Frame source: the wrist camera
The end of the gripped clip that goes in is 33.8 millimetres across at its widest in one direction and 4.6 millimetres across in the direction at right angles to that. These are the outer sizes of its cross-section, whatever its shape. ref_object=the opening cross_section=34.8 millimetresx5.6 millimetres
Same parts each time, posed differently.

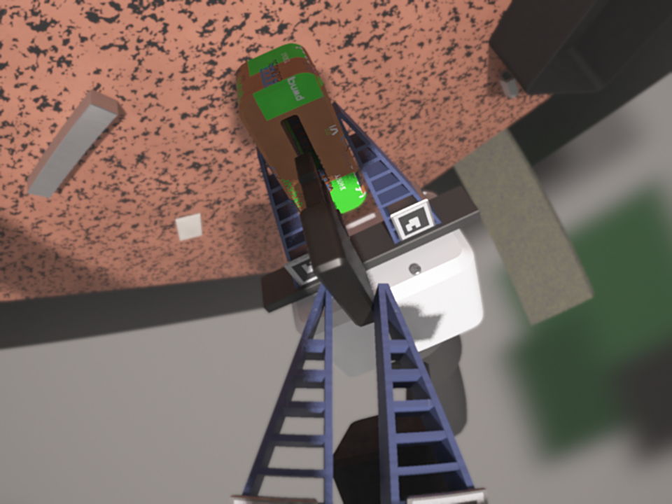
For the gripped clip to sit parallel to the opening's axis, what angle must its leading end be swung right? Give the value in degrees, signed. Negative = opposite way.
-1
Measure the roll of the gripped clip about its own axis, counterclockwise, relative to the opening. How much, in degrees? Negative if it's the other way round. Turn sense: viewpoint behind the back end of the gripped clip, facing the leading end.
1
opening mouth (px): (308, 158)

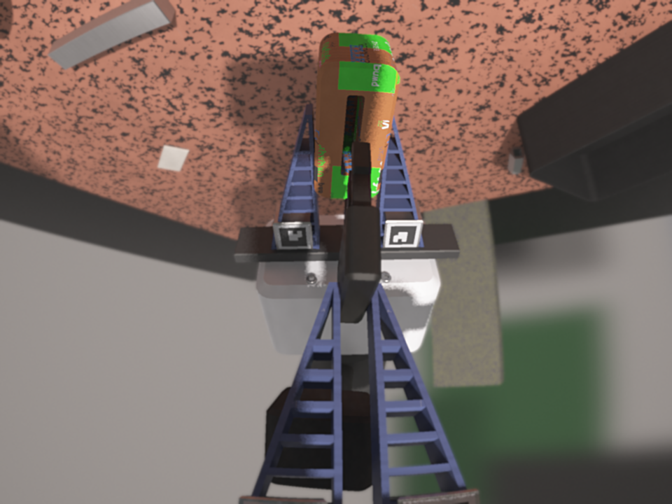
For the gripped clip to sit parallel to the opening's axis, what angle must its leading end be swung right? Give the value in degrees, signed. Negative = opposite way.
-3
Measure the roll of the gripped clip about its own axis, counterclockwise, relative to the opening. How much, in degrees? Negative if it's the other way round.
0
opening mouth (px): (351, 138)

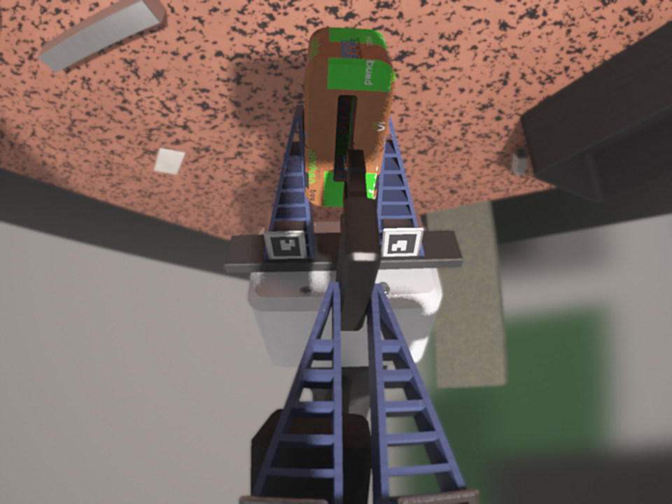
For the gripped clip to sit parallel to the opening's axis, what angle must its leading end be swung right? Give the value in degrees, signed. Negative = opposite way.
0
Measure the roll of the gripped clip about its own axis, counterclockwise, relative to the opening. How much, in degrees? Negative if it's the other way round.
-1
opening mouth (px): (344, 142)

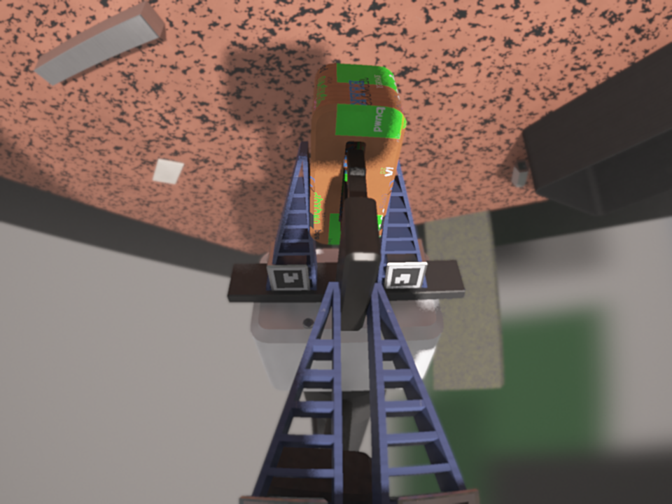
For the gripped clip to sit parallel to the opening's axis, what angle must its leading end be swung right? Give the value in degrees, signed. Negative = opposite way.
0
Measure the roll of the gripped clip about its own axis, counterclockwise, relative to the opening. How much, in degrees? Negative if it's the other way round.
0
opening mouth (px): (350, 186)

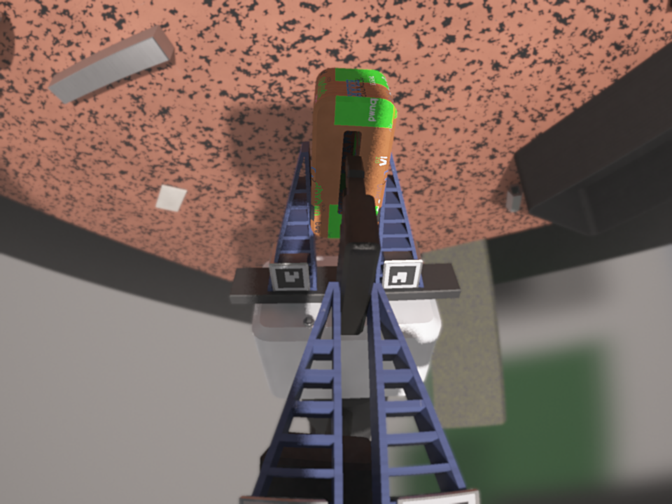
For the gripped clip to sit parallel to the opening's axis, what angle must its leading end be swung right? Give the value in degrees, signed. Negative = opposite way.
0
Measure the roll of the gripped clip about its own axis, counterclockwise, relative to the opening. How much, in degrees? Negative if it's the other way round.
0
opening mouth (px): (348, 176)

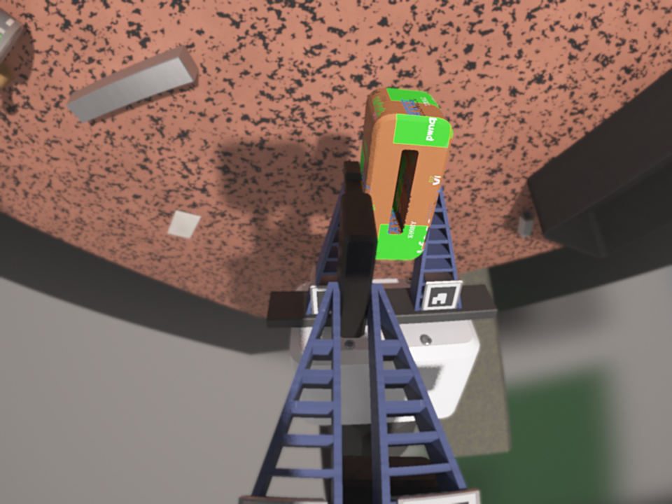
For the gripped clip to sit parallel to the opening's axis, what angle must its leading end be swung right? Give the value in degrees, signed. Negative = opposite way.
0
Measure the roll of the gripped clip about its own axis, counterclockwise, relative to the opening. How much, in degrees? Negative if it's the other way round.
1
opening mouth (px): (402, 195)

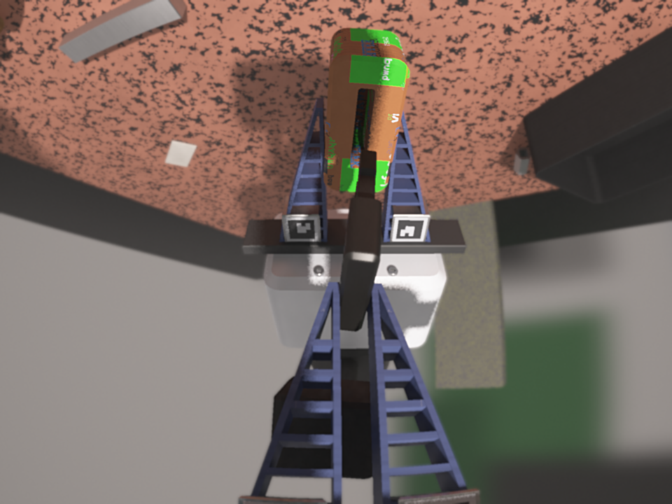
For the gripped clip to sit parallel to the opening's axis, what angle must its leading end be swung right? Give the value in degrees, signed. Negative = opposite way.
-5
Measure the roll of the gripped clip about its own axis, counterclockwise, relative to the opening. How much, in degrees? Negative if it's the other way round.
0
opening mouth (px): (361, 131)
